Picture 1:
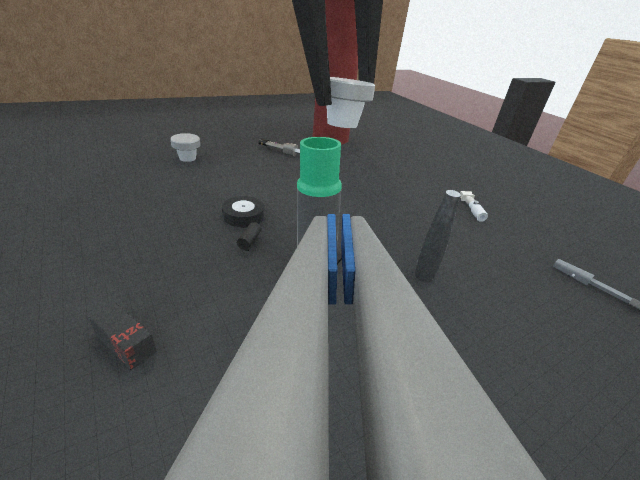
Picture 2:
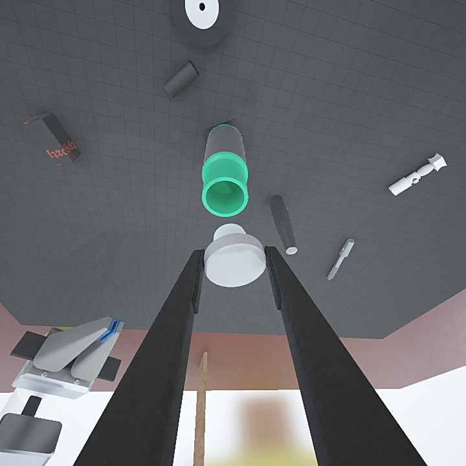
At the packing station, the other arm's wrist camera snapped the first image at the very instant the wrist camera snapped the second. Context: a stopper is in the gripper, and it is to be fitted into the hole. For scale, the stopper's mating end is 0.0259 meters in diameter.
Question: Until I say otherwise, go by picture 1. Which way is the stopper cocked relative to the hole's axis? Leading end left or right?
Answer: Left
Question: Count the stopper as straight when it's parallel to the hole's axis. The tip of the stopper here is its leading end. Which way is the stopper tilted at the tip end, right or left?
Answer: Left
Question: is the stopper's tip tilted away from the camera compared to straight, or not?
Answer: no
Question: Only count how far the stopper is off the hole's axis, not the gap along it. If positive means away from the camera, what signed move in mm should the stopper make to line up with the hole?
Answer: +11 mm
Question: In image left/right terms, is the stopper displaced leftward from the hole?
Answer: No
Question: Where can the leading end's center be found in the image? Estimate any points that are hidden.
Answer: [342, 124]
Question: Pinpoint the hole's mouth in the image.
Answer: [320, 143]
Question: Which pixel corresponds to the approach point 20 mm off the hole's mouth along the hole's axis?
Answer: [321, 115]
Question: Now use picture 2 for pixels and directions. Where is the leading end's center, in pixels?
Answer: [229, 236]
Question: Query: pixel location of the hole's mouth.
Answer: [225, 198]
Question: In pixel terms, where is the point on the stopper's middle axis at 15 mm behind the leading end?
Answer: [232, 251]
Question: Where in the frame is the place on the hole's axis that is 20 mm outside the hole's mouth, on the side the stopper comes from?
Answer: [225, 215]
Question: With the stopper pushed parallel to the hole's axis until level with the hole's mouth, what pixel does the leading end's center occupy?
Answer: [229, 220]
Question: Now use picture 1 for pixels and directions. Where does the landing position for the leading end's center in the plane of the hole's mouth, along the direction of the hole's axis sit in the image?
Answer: [340, 149]
